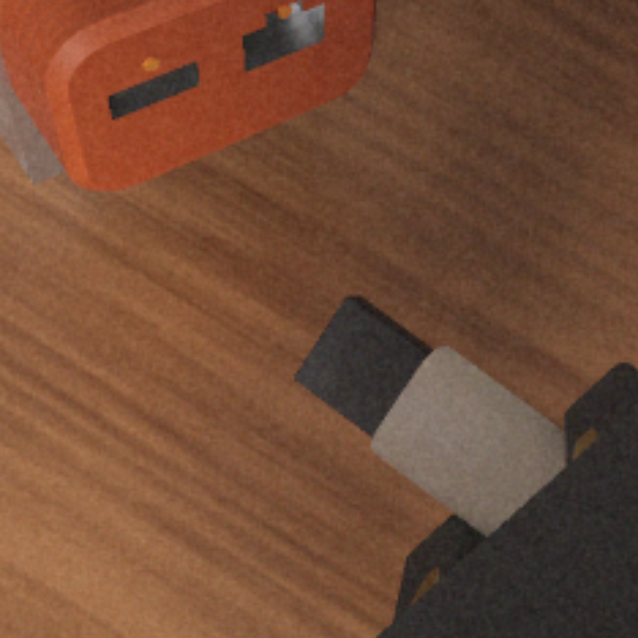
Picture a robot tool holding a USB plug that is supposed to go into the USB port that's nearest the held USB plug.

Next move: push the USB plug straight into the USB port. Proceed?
Not yet. Tilt the USB plug's back end 18° left and 8° toward the camera, pivoting on its tip. Turn it 39° clockwise, as seen from its back end. Then slide it straight in.
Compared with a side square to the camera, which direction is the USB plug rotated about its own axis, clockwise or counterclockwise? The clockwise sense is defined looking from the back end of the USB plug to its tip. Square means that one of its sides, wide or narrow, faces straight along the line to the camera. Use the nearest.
counterclockwise
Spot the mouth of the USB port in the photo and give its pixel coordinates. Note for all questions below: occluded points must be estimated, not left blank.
x=154, y=90
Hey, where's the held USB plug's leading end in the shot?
x=326, y=336
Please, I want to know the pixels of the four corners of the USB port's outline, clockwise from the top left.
x=107, y=96, x=197, y=60, x=200, y=85, x=112, y=121
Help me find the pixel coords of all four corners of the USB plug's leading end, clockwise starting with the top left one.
x=346, y=294, x=359, y=293, x=306, y=375, x=292, y=378
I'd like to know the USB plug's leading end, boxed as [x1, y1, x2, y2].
[292, 293, 359, 378]
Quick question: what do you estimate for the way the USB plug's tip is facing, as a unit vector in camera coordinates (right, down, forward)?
[-0.80, -0.59, 0.09]
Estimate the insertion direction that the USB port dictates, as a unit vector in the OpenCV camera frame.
[-0.57, -0.78, 0.26]
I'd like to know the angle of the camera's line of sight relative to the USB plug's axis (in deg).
75
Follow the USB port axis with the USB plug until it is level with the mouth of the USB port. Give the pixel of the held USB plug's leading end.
x=154, y=90
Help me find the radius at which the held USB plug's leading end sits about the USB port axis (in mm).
0.0
